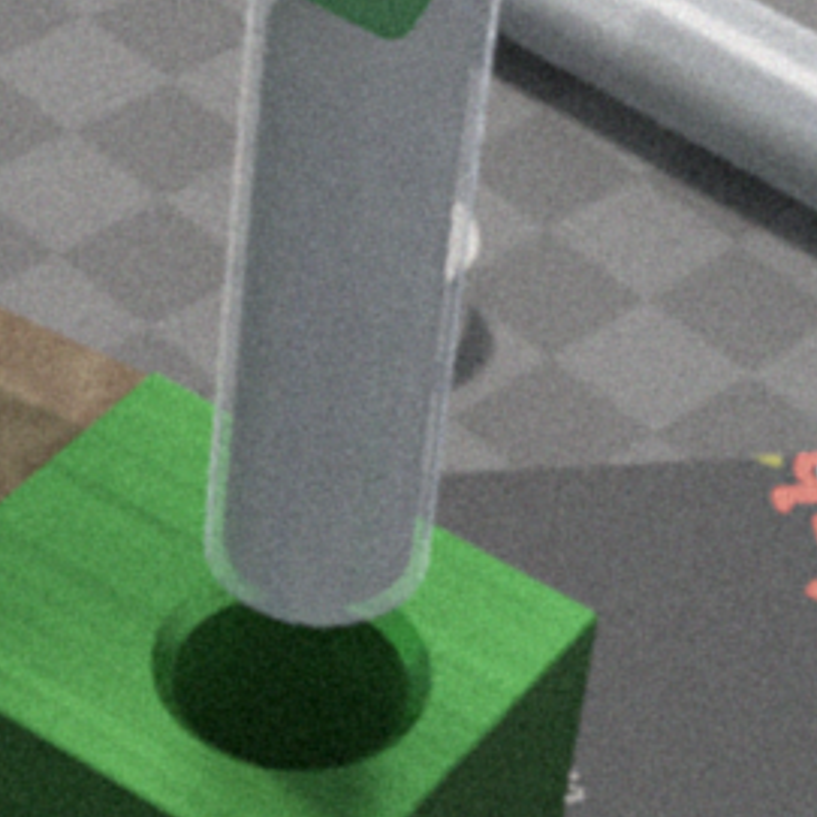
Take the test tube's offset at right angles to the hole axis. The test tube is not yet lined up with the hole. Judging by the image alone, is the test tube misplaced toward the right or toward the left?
Toward the right
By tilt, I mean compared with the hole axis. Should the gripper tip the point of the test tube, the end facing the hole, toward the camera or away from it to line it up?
Away from it
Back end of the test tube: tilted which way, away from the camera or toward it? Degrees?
Away from the camera, 4°
